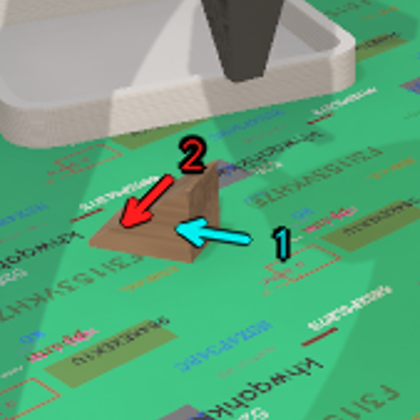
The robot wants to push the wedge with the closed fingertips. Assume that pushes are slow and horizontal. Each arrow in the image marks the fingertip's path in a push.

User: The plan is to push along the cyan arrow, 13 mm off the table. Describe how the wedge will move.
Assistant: It slides, and turns clockwise by about 30° (seen from above).
